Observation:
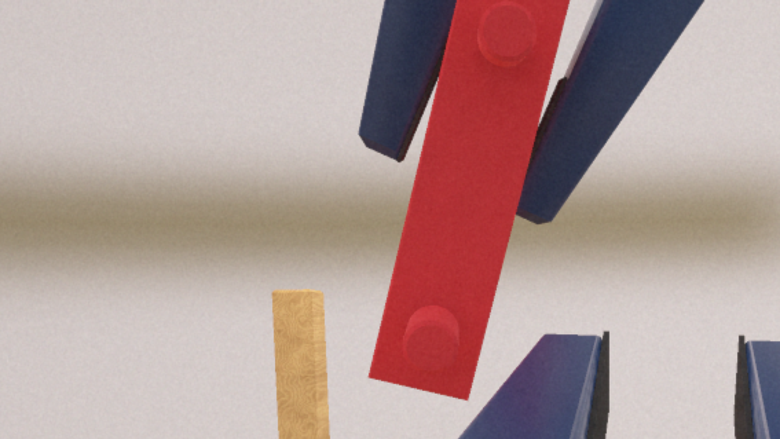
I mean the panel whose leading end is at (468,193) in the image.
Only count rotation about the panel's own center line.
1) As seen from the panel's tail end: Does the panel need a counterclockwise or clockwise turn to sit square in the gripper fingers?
Counterclockwise
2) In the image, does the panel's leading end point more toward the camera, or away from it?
Toward
